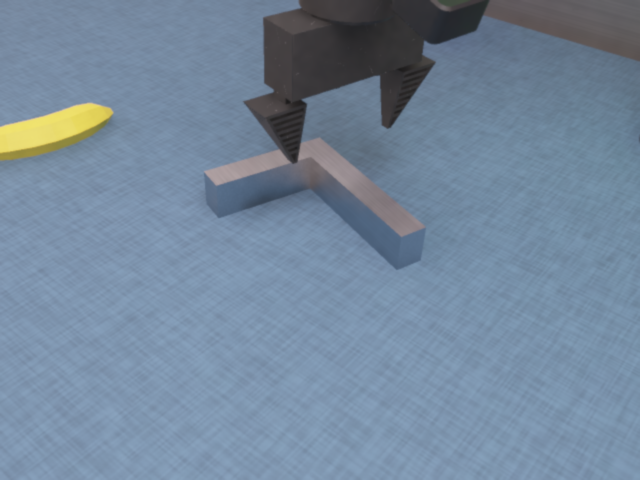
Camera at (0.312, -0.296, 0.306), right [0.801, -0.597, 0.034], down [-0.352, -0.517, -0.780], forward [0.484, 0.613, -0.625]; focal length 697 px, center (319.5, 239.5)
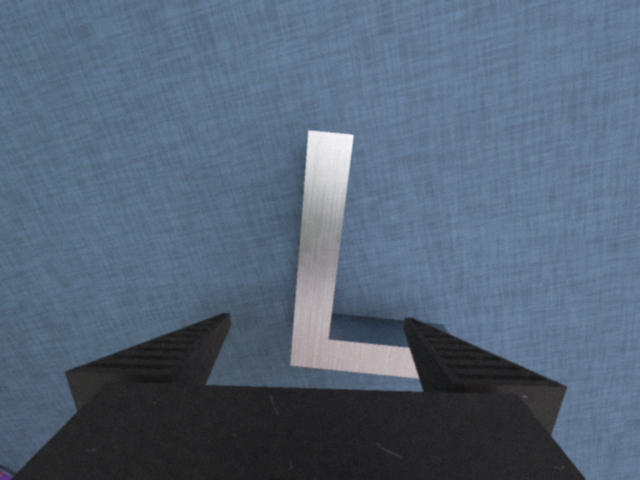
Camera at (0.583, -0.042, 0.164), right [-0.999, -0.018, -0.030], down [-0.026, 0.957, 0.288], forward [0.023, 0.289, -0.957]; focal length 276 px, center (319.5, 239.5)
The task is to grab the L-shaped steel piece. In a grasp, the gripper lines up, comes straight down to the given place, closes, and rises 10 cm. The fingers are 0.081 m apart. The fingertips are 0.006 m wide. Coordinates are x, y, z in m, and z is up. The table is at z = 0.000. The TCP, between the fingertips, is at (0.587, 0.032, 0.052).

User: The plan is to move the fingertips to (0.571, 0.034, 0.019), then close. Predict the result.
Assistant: It's held firmly, and lifts cleanly.

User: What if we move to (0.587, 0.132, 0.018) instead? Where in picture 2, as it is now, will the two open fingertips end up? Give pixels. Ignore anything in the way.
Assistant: (258, 417) and (375, 421)

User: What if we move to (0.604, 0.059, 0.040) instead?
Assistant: (210, 349) and (360, 353)

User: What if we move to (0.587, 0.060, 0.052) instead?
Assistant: (234, 368) and (398, 372)

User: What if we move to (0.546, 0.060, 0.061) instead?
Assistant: (316, 386) and (492, 391)
